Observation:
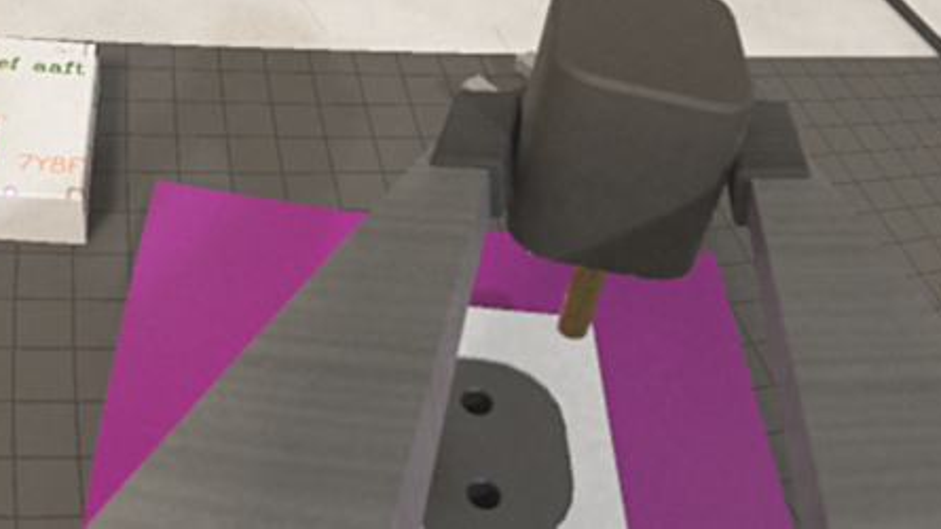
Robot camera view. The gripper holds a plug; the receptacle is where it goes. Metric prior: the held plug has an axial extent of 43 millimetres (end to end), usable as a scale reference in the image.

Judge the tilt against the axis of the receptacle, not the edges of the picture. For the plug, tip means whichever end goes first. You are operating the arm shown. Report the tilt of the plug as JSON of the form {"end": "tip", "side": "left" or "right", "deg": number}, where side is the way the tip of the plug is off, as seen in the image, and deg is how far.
{"end": "tip", "side": "right", "deg": 3}
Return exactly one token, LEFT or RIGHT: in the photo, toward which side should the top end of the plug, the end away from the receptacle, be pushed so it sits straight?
RIGHT
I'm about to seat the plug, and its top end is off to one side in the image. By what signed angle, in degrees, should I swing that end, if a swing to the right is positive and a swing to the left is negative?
3°
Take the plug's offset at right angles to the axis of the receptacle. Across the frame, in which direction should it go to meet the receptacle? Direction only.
left
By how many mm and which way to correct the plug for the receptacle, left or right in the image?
4.5 mm left
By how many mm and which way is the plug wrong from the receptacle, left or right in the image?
4.5 mm right
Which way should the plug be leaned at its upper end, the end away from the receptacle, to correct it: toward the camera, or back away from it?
Toward the camera
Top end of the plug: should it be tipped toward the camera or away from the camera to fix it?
toward
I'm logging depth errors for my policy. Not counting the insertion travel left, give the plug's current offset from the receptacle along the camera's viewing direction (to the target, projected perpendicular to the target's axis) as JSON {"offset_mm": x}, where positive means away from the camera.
{"offset_mm": 1.8}
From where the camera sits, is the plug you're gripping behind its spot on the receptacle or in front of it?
Behind
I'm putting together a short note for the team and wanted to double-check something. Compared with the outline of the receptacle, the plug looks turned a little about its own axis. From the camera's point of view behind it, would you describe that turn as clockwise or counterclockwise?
Clockwise
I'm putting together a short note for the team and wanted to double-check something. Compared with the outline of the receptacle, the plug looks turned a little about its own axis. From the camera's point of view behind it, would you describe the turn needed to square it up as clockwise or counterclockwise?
Counterclockwise
